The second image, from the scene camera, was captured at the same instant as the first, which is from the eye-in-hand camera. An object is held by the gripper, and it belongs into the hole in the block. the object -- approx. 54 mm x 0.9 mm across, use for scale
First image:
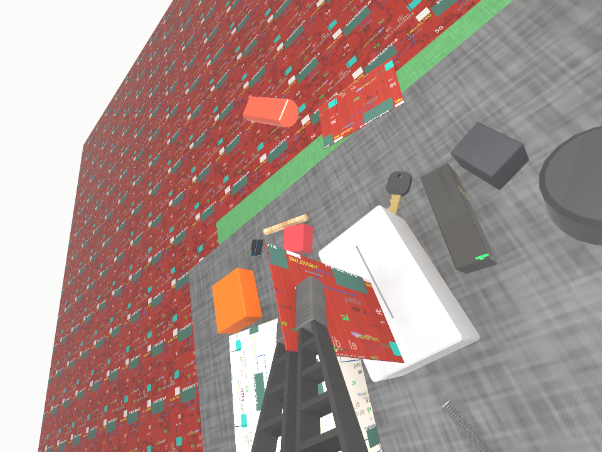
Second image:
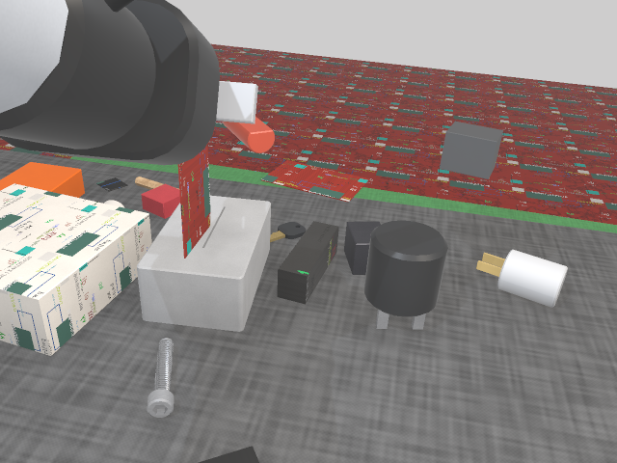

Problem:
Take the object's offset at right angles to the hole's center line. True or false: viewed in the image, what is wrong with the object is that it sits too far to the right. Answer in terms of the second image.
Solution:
False

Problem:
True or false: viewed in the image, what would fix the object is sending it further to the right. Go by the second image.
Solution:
True

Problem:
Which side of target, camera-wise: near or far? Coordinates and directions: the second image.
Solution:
Near.

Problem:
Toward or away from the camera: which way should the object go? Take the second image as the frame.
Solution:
Away from the camera

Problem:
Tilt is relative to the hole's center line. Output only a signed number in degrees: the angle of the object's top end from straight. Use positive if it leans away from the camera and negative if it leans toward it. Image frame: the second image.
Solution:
8.7
